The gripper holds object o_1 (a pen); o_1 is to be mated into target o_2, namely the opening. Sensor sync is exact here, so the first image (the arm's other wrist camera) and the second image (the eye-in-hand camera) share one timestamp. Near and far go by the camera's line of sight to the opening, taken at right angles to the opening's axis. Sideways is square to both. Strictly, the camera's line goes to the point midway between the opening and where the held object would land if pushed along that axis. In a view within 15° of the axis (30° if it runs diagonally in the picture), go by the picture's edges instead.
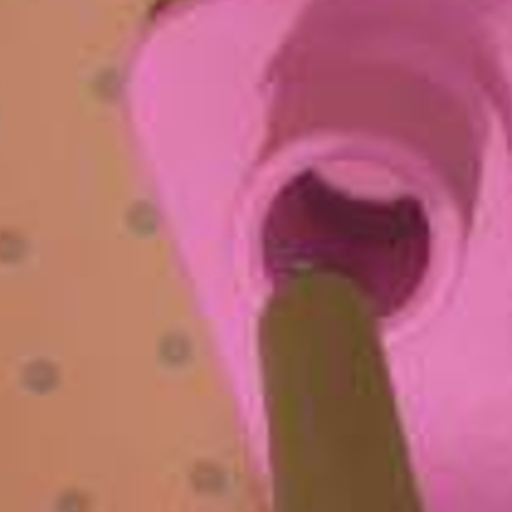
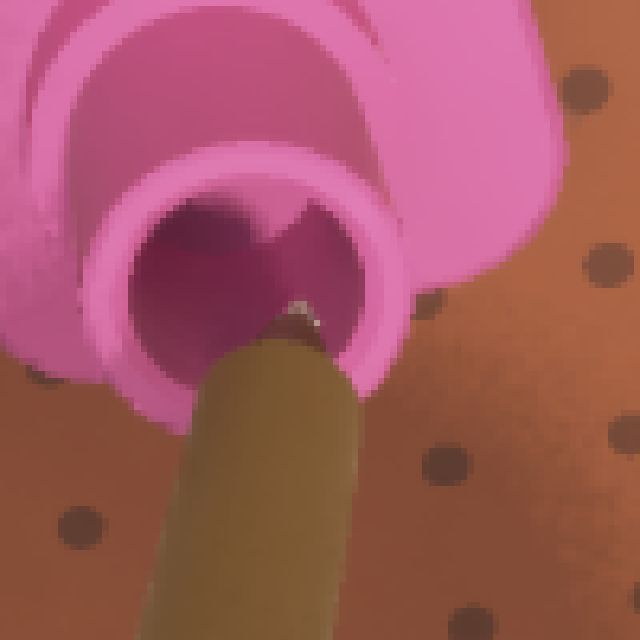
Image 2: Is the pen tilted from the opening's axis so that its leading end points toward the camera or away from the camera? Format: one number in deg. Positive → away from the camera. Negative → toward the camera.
3

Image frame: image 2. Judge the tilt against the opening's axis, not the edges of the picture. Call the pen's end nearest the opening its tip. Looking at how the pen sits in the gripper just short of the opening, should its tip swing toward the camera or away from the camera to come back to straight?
Its tip should swing 3° toward the camera.

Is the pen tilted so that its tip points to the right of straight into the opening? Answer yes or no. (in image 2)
yes

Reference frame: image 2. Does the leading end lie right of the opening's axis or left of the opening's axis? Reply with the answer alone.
right
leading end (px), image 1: (306, 266)
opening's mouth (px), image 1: (344, 247)
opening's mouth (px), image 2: (247, 299)
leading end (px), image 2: (300, 307)
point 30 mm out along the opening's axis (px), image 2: (309, 585)
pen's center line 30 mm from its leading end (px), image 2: (245, 582)
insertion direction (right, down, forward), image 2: [0.06, -0.38, 0.92]
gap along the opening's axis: 2 mm
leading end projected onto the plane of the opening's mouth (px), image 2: (295, 288)
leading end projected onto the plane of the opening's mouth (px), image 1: (310, 256)

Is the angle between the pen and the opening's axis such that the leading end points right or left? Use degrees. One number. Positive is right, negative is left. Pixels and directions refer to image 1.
-9

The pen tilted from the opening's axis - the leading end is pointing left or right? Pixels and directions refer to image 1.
left
